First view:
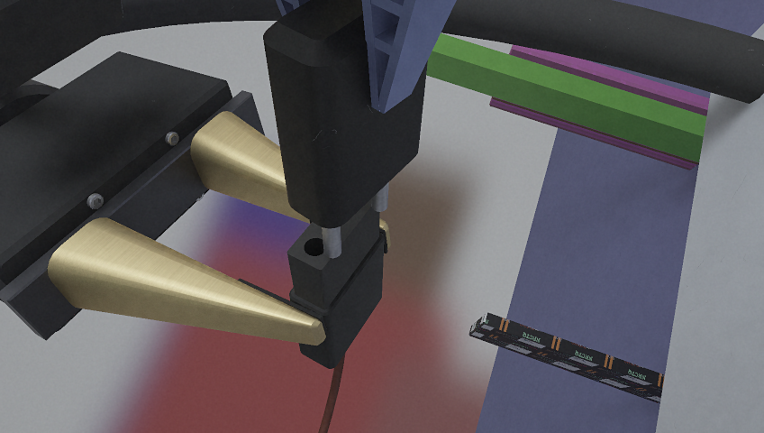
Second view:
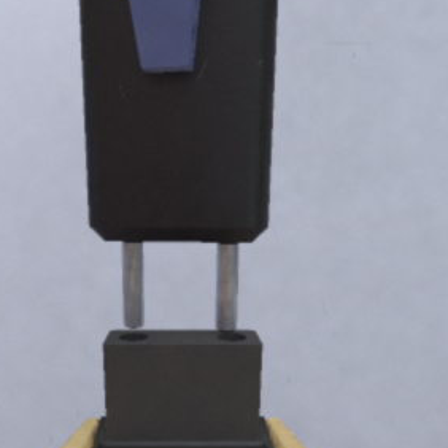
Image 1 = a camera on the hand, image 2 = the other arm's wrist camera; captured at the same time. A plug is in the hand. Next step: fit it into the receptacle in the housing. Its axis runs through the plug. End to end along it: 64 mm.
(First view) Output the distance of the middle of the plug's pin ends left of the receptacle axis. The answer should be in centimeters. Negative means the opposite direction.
-0.54
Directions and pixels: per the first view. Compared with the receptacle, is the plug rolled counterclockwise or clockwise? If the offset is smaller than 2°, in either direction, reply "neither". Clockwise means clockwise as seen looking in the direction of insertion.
Clockwise
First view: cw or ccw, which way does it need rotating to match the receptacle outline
ccw
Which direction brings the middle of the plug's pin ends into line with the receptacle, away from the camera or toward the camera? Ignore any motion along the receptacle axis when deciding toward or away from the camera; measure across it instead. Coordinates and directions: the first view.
Away
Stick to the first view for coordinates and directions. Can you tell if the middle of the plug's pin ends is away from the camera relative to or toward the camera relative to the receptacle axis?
Toward
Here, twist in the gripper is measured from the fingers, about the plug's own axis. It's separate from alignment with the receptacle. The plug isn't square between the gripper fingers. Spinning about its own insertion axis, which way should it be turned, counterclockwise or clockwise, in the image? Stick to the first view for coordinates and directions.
clockwise
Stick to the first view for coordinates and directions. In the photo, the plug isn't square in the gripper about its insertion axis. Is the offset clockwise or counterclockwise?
Counterclockwise
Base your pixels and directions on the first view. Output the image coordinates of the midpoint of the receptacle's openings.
[335, 221]
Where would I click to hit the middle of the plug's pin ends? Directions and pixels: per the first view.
[357, 228]
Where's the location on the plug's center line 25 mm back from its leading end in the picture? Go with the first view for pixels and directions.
[356, 159]
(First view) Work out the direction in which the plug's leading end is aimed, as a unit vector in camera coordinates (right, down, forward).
[-0.03, 0.65, 0.76]
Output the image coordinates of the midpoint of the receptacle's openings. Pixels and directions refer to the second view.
[182, 337]
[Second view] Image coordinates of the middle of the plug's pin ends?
[179, 328]
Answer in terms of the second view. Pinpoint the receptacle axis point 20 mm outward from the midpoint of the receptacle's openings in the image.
[182, 231]
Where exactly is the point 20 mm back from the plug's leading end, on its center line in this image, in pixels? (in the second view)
[179, 229]
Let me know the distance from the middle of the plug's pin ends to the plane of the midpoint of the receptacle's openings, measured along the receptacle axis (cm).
0.02
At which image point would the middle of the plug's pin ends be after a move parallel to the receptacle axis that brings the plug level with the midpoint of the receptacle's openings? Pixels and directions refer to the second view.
[179, 329]
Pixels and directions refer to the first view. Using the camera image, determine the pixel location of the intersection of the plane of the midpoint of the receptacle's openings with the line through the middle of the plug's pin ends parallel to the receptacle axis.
[357, 229]
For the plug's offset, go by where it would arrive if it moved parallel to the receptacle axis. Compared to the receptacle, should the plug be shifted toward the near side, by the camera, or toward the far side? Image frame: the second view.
Toward the near side, 6.0 mm.
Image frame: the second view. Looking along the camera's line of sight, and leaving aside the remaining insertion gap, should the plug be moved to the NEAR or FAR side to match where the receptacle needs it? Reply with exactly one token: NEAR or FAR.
NEAR
